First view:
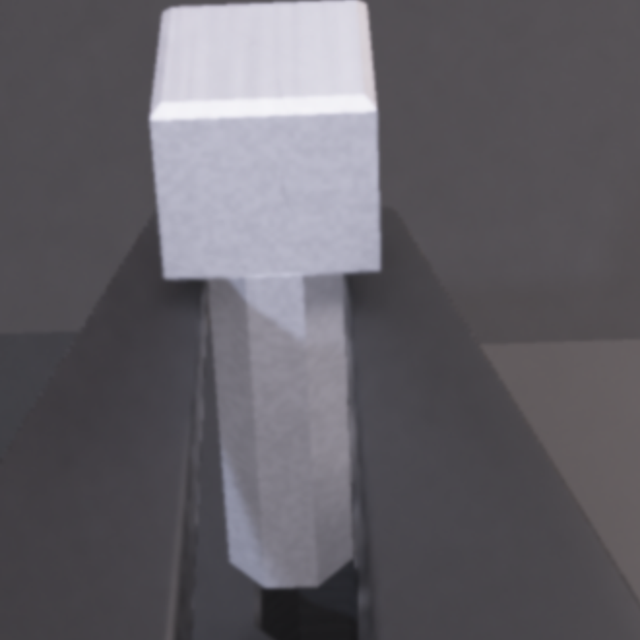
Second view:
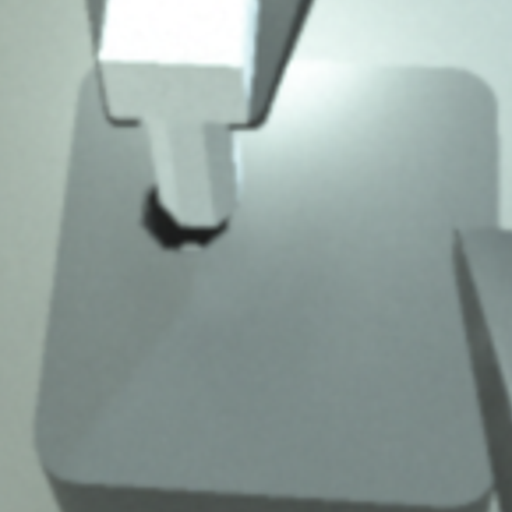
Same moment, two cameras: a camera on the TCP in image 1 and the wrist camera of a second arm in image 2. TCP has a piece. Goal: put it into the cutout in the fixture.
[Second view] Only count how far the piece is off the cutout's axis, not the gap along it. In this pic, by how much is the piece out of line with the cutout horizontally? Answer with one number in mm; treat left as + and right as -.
-3.1 mm
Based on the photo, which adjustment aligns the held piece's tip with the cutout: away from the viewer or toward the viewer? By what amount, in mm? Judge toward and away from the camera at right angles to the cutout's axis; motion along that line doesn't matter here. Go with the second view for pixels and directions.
away, 1.0 mm
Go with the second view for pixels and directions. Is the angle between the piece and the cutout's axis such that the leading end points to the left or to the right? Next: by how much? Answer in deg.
0°
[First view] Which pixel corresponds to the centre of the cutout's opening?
(323, 601)
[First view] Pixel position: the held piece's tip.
(291, 545)
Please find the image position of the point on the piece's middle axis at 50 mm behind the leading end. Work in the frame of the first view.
(269, 149)
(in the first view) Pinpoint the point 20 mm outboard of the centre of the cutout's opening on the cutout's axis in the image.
(318, 461)
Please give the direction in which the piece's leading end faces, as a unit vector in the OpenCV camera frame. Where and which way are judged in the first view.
[0.05, 0.89, 0.45]
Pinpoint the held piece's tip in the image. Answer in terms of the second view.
(201, 191)
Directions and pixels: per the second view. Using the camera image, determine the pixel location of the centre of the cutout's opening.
(186, 210)
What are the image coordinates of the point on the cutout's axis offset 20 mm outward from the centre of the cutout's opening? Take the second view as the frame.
(177, 155)
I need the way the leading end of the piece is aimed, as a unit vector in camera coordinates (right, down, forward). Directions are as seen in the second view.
[0.07, 0.54, 0.84]
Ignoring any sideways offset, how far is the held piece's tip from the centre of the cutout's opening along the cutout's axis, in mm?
8.1 mm
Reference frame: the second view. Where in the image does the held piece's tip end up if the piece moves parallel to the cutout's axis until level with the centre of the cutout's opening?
(204, 213)
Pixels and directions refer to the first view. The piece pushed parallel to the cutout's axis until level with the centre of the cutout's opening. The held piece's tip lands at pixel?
(294, 600)
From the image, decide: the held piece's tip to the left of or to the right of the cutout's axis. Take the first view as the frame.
left
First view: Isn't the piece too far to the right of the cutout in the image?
No
